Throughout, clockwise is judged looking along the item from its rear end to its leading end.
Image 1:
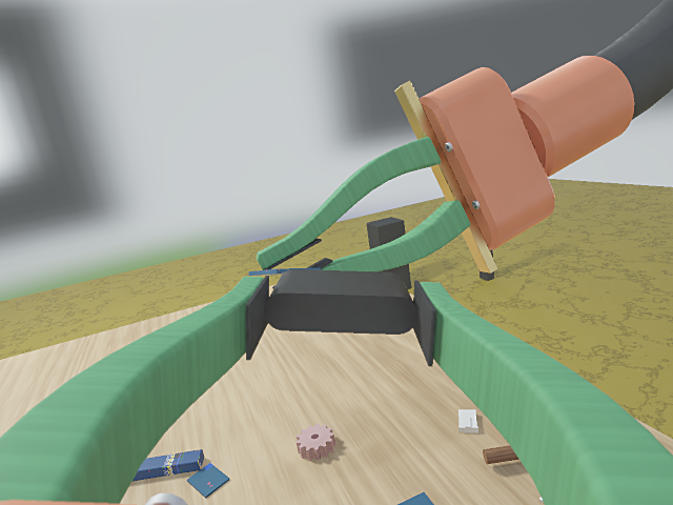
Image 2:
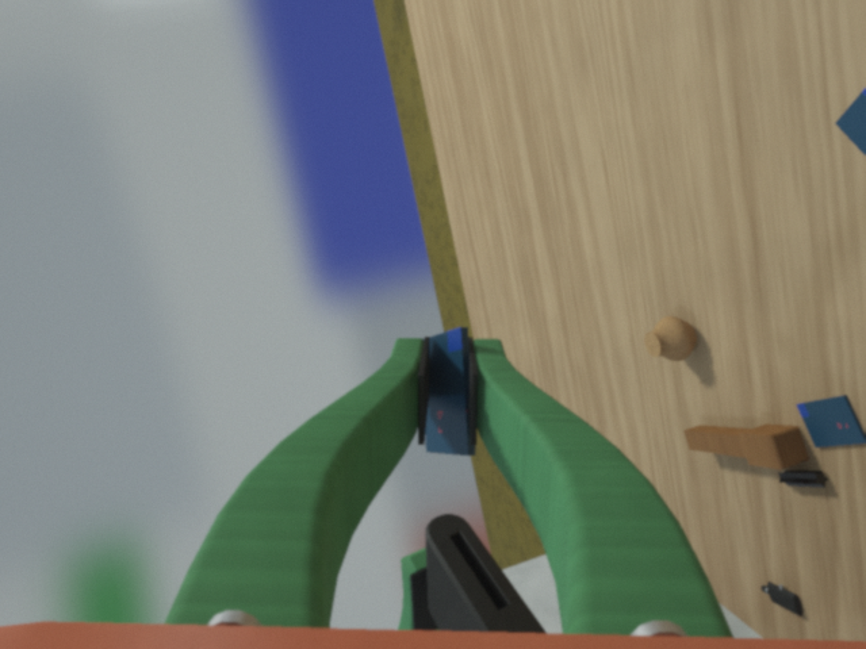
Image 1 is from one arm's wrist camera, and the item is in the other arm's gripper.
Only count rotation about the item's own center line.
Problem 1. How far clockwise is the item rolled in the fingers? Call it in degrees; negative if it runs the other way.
-28

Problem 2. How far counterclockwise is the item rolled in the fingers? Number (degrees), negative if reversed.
+28
